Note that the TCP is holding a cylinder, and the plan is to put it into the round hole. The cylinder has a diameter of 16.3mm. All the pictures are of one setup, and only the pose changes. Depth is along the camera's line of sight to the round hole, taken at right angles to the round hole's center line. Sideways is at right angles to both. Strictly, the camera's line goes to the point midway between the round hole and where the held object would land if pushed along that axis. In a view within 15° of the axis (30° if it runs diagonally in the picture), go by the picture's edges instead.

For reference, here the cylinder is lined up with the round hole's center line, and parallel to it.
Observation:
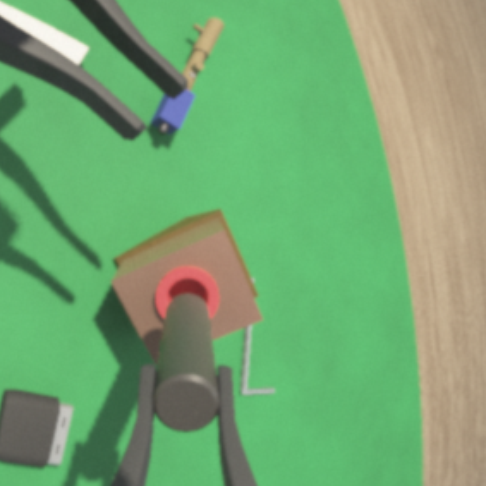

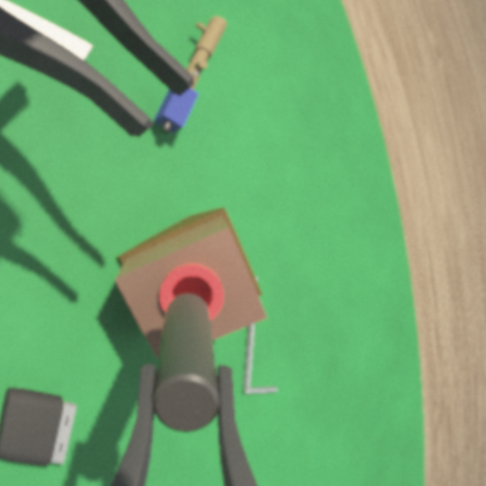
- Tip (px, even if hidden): (187,314)
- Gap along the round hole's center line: 19 mm

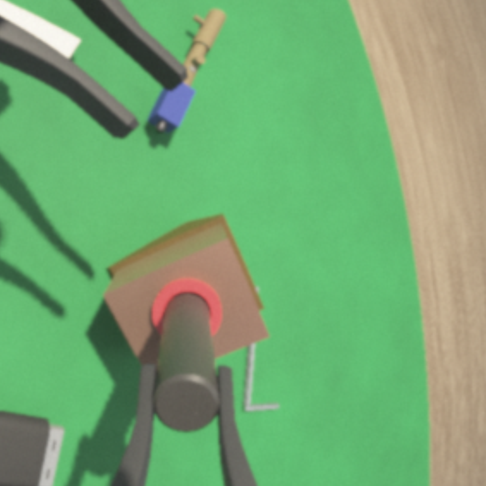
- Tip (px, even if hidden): (187,314)
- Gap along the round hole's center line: 0 mm

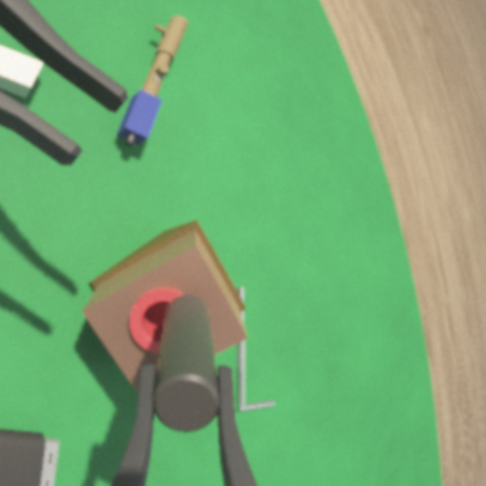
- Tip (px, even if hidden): (187,314)
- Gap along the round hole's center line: 3 mm

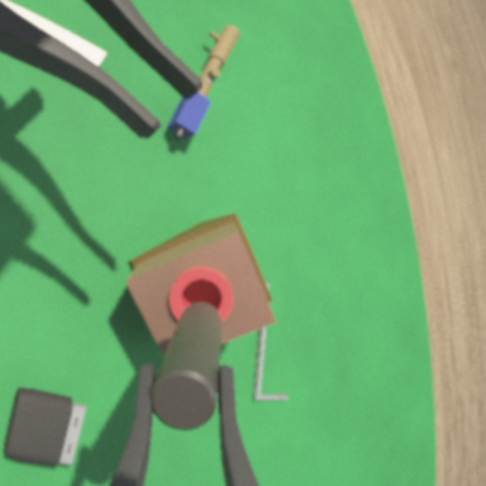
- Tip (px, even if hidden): (200,323)
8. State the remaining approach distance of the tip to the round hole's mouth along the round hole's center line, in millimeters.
Hard to tell at this size: probably 4 to 25 mm. A closer look would settle it.

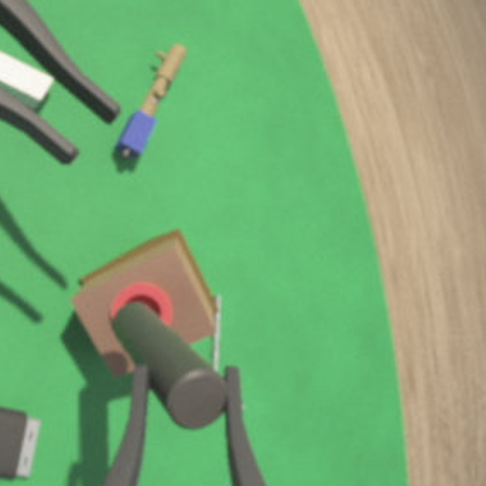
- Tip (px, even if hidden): (132,322)
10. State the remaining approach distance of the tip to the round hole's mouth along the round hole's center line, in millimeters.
Hard to tell at this size: probably 11 to 33 mm. A closer look would settle it.

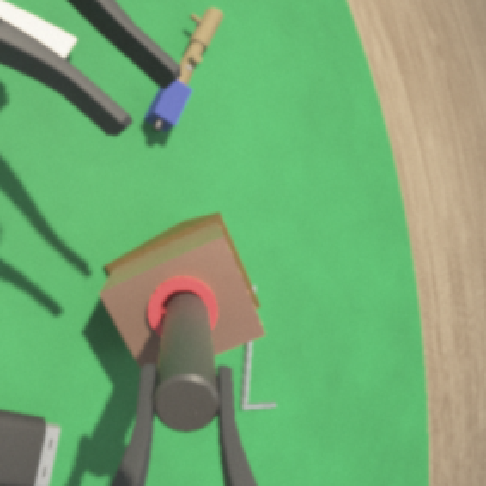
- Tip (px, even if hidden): (187,314)
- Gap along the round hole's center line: 0 mm

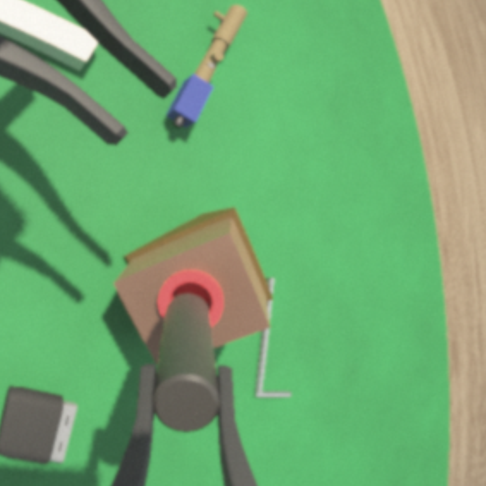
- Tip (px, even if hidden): (187,314)
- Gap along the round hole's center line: 12 mm
